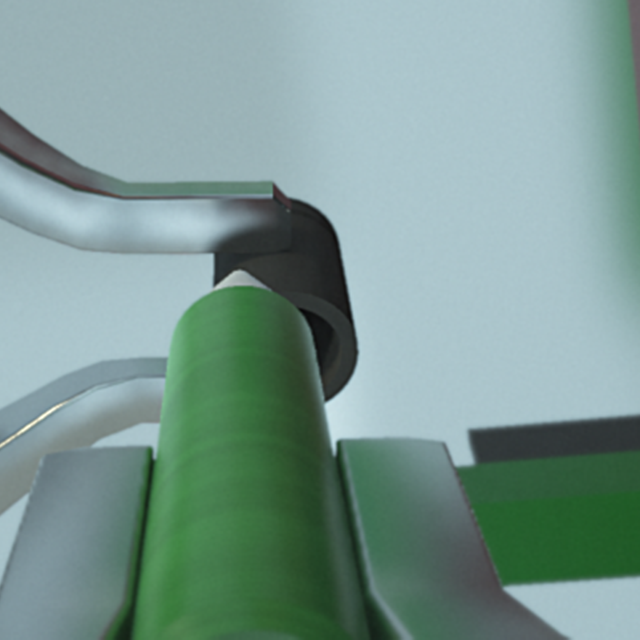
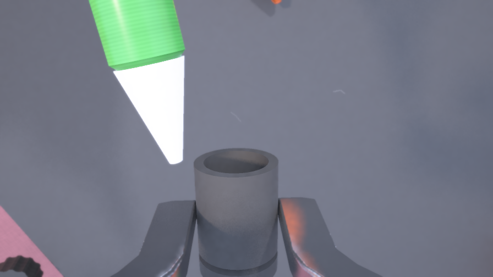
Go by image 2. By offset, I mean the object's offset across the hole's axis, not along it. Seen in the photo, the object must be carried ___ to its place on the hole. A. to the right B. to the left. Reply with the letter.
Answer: A
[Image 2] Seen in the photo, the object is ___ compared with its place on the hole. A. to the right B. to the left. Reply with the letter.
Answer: B
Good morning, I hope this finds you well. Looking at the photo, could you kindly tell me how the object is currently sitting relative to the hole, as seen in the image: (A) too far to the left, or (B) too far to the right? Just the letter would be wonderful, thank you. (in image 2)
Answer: A
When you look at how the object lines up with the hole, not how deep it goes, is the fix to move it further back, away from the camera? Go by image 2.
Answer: Yes
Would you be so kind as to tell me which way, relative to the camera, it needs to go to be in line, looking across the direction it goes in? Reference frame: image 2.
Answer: Away from the camera
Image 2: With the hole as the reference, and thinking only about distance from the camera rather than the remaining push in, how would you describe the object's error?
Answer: Closer to the camera than the target
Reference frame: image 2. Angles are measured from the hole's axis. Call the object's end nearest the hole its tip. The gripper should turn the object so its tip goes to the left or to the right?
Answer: So the tip goes to the left.
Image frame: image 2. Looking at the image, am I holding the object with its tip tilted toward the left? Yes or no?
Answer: No
